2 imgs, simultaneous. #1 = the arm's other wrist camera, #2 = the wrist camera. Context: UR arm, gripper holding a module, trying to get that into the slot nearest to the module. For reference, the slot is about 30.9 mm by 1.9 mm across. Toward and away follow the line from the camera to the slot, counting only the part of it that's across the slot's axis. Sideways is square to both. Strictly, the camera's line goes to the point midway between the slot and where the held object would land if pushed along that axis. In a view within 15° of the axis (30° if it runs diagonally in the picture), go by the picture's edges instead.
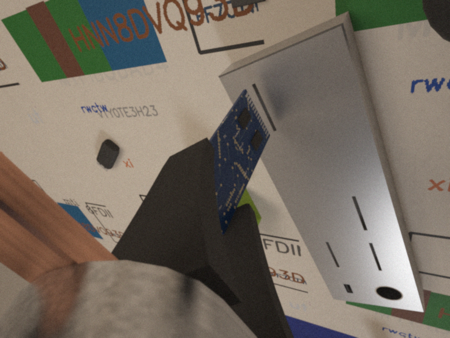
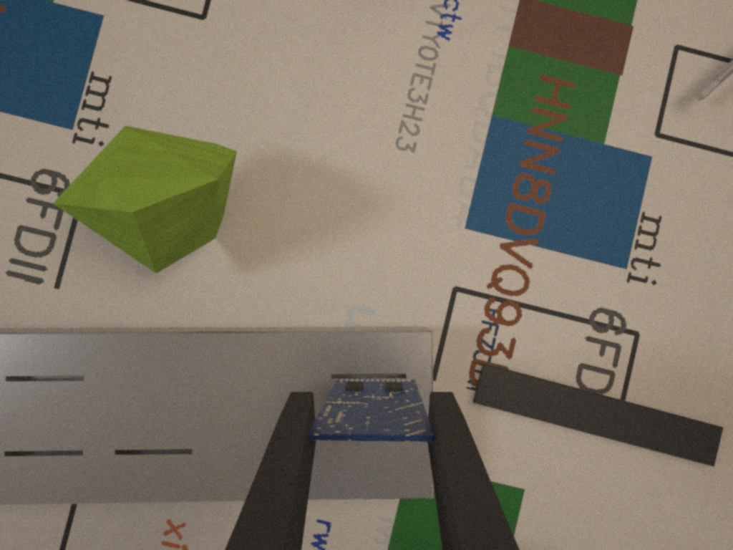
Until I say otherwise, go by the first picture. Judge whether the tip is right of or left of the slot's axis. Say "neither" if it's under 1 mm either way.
Left
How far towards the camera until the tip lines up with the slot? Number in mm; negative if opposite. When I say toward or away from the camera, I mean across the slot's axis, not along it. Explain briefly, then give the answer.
Tip at (257, 113), slot at (264, 108)
Gap along the axis ≈ 9.8 mm
Pushed straight in, it lands at (263, 105)
Its miss has a component of 2.2 px towards the camera
Scale that way ≈ 1.51 px/mm
Offset = 2.2 / 1.51 = 1.5 mm
So: -1.5
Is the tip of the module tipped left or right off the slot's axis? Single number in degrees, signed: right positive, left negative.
-3
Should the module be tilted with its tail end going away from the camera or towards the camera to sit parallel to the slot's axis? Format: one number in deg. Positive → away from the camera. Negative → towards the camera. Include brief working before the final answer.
If it were straight, the module would be seen about 35° from end-on
It's seen about 38° from end-on
Its tail end leans 38 - 35 = 3° away from the camera, so its tip points towards the camera
So: -3
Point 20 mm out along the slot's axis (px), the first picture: (252, 126)
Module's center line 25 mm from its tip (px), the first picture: (241, 141)
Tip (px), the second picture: (375, 381)
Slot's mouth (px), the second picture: (369, 376)
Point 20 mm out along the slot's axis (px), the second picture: (370, 386)
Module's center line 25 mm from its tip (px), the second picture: (374, 396)
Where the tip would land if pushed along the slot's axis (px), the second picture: (374, 376)
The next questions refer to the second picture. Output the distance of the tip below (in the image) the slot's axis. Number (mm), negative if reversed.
0.1
